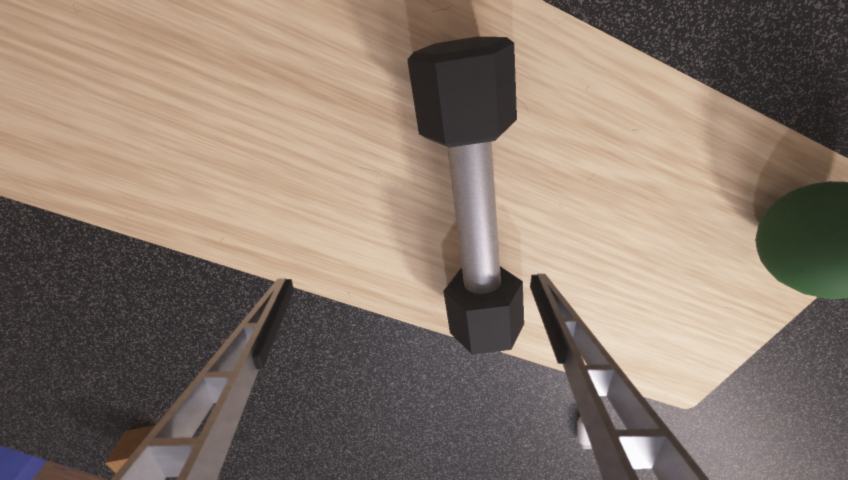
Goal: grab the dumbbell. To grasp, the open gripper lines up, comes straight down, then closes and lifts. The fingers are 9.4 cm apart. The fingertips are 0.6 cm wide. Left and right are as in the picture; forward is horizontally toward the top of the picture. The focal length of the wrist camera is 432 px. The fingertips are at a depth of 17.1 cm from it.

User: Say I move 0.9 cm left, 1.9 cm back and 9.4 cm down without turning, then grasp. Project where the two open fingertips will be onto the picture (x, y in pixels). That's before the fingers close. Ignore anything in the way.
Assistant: [321, 216] and [476, 213]

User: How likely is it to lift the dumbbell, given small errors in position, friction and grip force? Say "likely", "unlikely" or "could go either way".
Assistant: unlikely
